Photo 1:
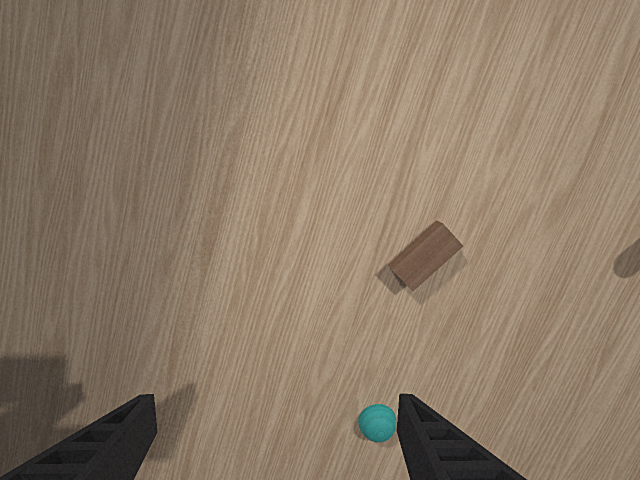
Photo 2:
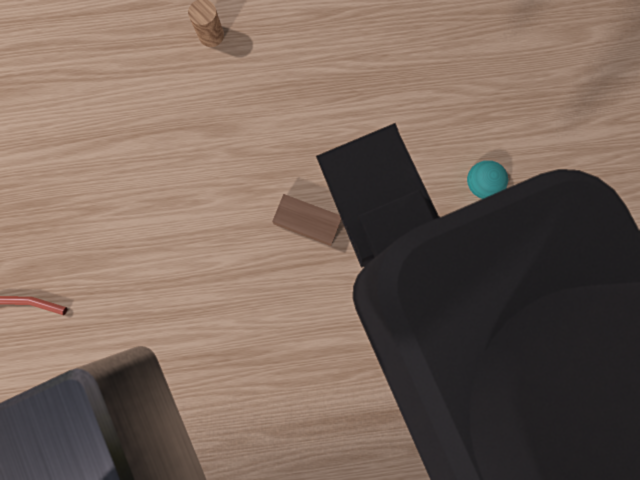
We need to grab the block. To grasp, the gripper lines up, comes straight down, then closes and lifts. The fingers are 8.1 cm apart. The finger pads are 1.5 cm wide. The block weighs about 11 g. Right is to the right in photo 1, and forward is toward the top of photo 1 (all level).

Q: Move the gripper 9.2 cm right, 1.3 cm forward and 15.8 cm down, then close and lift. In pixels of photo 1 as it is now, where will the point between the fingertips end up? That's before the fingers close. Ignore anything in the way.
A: (415, 253)

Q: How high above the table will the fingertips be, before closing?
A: 0.8 cm

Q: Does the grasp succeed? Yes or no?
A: Yes
